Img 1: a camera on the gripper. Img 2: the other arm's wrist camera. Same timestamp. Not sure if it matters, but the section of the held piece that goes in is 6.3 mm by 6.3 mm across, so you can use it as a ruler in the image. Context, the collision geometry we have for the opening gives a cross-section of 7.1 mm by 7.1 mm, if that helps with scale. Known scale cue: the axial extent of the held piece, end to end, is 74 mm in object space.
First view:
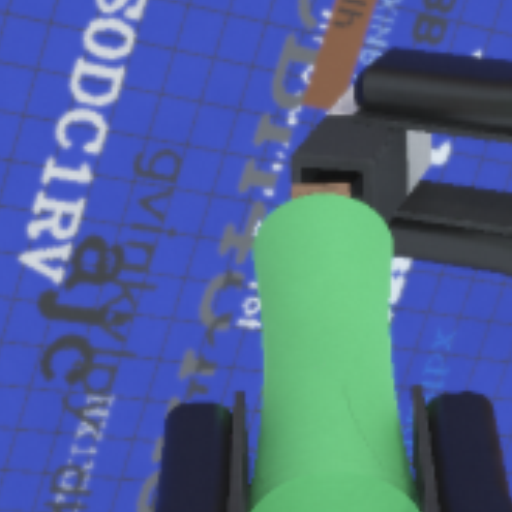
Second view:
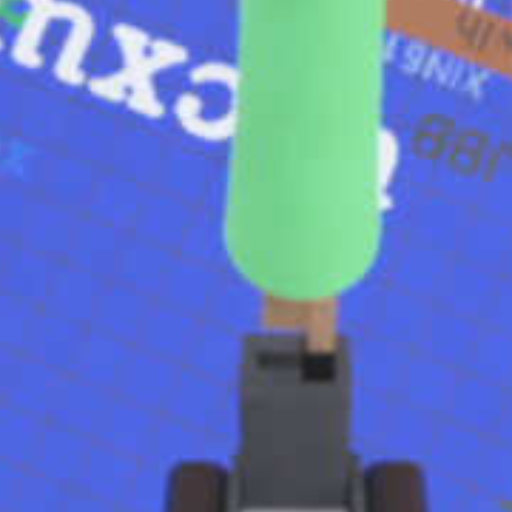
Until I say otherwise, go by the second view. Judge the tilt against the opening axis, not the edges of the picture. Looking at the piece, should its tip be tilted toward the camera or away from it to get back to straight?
toward

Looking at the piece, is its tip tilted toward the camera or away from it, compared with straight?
away

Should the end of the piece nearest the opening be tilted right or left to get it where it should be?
right
